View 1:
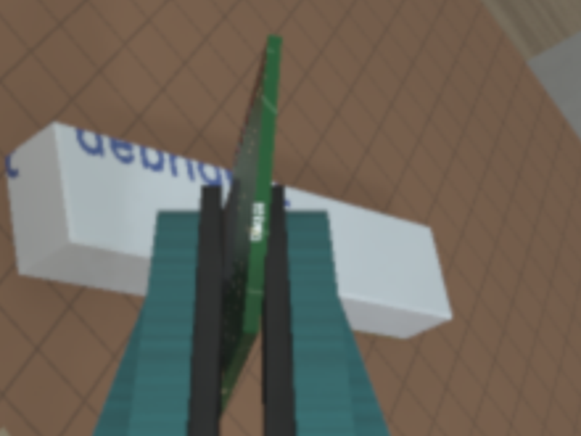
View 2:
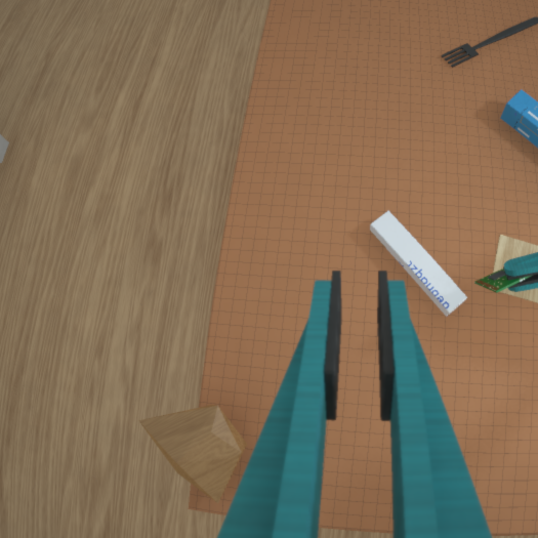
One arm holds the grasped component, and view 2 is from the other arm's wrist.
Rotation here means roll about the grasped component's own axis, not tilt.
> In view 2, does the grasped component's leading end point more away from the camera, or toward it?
Toward
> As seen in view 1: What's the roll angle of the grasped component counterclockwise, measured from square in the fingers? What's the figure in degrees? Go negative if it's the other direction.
-9
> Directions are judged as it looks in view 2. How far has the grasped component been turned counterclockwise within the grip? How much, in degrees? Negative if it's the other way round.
9
